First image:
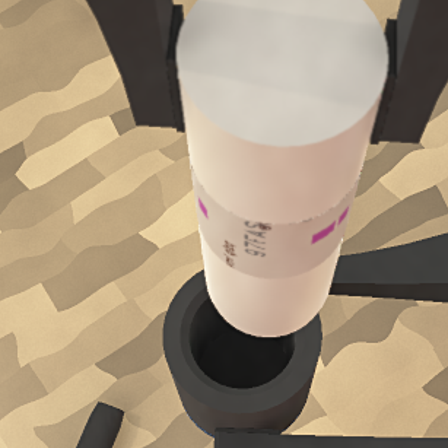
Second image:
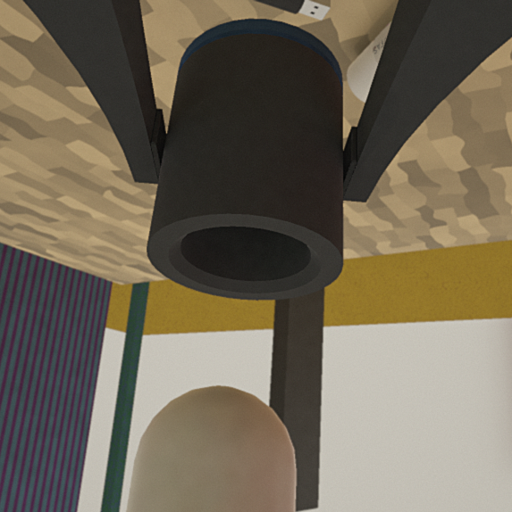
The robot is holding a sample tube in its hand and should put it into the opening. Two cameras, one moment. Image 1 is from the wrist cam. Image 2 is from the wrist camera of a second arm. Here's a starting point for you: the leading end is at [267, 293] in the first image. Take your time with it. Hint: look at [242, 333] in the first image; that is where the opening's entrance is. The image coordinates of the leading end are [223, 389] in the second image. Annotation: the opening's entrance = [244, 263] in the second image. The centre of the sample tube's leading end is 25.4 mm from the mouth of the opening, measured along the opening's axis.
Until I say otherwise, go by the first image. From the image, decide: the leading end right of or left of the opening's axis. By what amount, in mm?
Right, 5.4 mm
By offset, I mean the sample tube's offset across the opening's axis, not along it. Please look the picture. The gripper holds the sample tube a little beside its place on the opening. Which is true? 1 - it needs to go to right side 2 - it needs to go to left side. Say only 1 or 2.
2
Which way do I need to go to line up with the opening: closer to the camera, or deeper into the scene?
Closer to the camera.
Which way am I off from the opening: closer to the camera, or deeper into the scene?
Deeper into the scene.
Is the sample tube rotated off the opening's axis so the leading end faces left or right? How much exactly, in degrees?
0 deg
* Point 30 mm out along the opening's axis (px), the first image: [241, 293]
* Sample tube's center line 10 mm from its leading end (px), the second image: [217, 453]
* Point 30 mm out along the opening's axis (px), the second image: [230, 423]
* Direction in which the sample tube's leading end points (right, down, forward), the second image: [0.07, -0.89, 0.44]
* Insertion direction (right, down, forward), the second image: [0.07, -0.90, 0.44]
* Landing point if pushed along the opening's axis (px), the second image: [236, 250]
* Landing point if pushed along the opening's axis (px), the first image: [265, 327]
